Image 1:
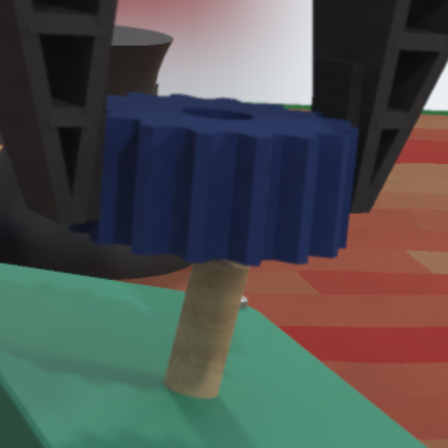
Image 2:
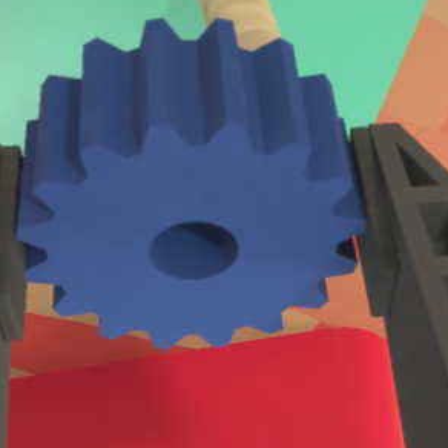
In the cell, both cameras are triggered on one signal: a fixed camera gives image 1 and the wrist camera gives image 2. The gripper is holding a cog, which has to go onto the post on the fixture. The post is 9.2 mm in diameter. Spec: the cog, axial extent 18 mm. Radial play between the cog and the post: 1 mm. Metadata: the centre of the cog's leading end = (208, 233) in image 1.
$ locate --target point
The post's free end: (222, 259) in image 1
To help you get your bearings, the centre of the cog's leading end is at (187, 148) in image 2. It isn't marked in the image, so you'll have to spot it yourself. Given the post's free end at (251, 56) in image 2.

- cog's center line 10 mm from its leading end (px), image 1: (213, 168)
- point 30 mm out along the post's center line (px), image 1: (267, 79)
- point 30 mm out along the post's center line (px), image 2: (310, 231)
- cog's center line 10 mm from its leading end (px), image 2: (191, 202)
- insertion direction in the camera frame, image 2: [-0.23, -0.81, 0.55]
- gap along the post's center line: 6.1 mm
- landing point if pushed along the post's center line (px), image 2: (179, 116)
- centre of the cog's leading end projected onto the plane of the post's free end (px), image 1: (198, 270)
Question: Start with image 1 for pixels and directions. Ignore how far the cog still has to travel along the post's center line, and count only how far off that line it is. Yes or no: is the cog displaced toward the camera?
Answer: Yes
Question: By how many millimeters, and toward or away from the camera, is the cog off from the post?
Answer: 13.2 mm toward the camera.
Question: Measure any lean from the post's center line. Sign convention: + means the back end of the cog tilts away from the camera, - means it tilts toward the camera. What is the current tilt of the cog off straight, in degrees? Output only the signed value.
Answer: -1.9
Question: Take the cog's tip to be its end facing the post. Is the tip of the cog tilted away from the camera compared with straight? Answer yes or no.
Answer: yes
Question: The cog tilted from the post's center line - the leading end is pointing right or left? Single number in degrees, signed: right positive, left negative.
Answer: 8.9
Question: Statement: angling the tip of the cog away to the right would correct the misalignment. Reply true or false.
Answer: false
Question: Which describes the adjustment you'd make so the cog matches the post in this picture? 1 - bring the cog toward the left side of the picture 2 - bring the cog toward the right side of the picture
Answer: 2
